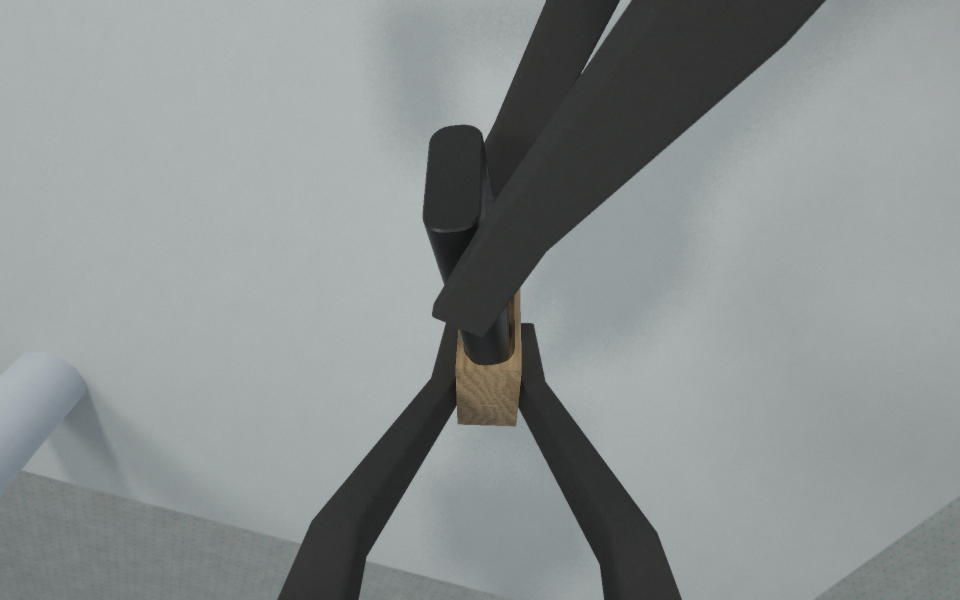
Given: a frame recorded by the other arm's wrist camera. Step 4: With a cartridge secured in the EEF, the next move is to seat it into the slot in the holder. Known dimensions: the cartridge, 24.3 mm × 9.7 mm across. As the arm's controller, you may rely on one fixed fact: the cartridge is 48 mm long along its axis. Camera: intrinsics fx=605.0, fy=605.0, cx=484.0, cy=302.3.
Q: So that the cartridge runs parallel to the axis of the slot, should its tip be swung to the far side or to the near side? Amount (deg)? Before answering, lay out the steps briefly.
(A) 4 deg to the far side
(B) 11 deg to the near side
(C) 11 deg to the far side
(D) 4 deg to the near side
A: Tip at [488, 319]
30 mm back along its center line: [469, 241]
If it were straight, that would be at [491, 218]
The difference has a component of 19.4 px to the near side
At about 3.3 px/mm, that's 19.4 / 3.3 = 5.9 mm
Its rear end leans asin(5.9 / 30) = 11° that way, so its tip points to the far side
Answer: B

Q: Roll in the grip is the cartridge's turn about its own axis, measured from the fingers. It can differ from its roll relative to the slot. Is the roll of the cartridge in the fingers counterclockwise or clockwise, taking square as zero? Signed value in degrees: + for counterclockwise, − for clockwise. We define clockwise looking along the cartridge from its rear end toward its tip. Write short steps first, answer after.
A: Across its tip, its midline runs from [468, 320] to [508, 318]
Square in the fingers, that would run from [468, 320] to [508, 317]
So it's rolled about 2° clockwise
Answer: -2

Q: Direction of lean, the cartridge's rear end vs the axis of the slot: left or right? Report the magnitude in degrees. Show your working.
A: Tip at [488, 319]
30 mm back along its center line: [469, 241]
If it were straight, that would be at [491, 218]
The difference has a component of 20.5 px left
At about 5.1 px/mm, that's 20.5 / 5.1 = 4.0 mm
Its rear end leans asin(4.0 / 30) = 8° that way, so its tip points right
Answer: 8 deg left

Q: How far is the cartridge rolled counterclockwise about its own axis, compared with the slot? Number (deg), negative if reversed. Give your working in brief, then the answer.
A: Across its tip, its midline runs from [468, 320] to [508, 318]
Matched to the slot, that would run from [468, 320] to [508, 318]
So it's rolled about 0°
Answer: 0

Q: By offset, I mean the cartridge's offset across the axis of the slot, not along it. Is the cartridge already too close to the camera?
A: Yes

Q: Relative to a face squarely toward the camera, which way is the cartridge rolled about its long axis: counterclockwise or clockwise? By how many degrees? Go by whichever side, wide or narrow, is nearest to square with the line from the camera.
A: 12 deg clockwise
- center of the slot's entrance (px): [490, 320]
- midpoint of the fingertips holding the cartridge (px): [464, 265]
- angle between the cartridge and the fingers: 40 deg
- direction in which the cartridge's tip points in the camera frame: [0.13, 0.53, 0.84]
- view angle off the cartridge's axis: 31 deg
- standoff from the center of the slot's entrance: 3.1 mm
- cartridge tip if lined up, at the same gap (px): [490, 311]
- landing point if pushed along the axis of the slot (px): [488, 327]
